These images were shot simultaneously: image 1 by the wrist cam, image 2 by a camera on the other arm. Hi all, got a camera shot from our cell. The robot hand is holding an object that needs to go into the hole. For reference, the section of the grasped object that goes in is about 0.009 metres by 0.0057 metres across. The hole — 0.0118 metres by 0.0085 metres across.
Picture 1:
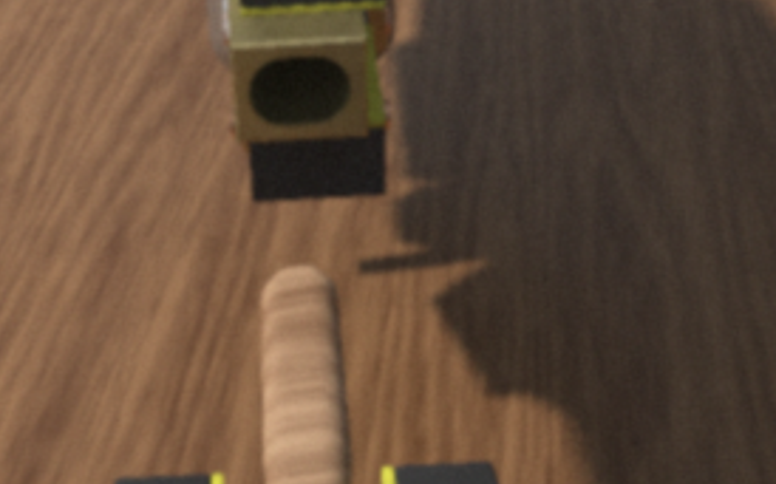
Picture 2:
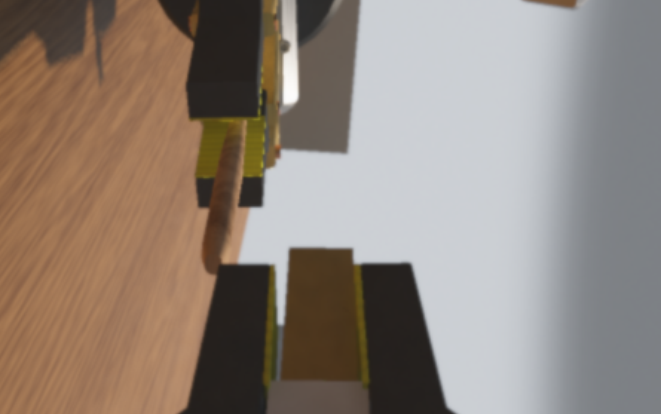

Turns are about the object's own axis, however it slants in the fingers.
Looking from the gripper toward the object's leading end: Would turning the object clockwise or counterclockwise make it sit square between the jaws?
clockwise
